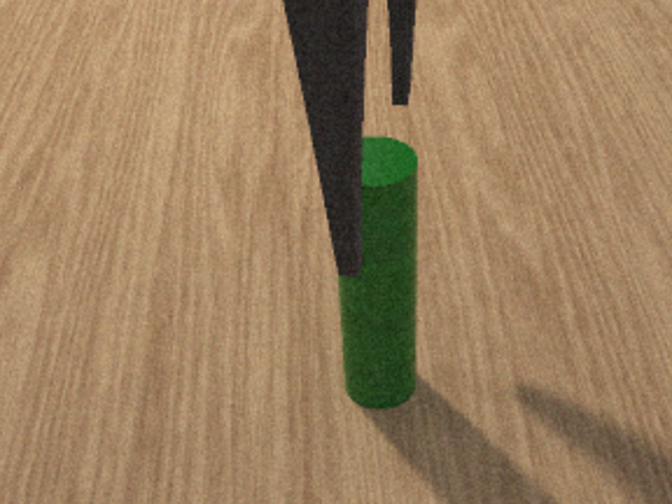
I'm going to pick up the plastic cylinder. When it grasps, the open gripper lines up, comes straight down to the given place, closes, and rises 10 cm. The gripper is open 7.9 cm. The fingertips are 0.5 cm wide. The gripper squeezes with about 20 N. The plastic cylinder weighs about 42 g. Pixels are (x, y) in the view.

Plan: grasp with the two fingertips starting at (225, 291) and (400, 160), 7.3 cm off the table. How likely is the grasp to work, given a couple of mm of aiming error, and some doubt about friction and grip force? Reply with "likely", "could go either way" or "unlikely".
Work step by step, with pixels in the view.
Way in: clear.
The fingers overlap it by 2.1 cm from their tips.
They only catch its edge, so the first finger pushes it aside.
Answer: unlikely
